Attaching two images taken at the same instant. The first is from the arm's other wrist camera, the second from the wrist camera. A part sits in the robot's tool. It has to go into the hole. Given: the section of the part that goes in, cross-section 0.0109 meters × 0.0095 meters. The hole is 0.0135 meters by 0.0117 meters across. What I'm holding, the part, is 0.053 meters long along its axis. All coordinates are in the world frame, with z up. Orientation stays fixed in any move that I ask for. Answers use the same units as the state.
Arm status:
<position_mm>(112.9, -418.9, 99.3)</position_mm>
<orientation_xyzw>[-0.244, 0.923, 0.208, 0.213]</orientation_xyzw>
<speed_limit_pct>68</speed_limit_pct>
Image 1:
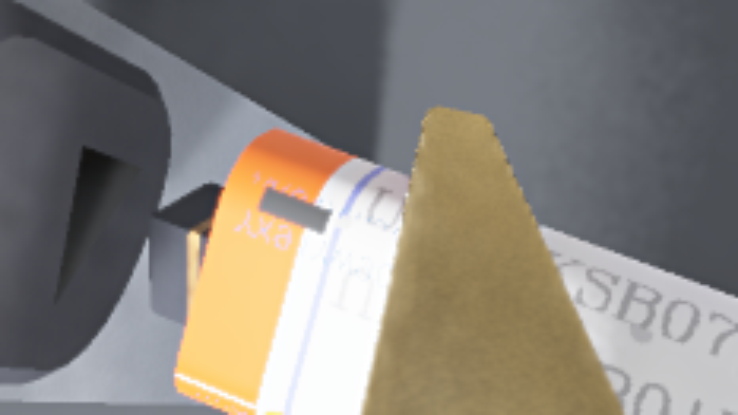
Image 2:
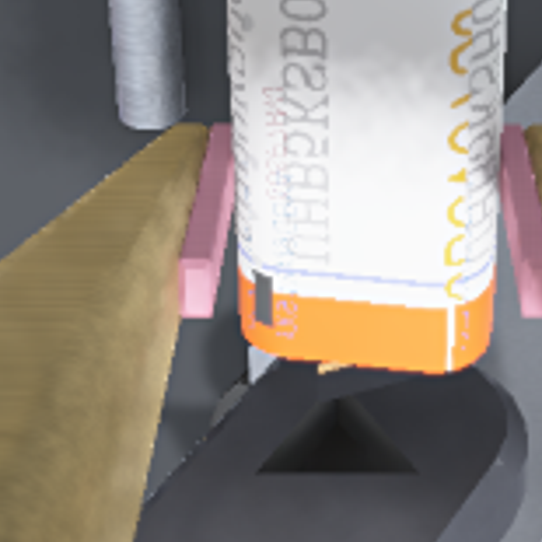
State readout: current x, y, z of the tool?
(112.9, -418.9, 99.3)
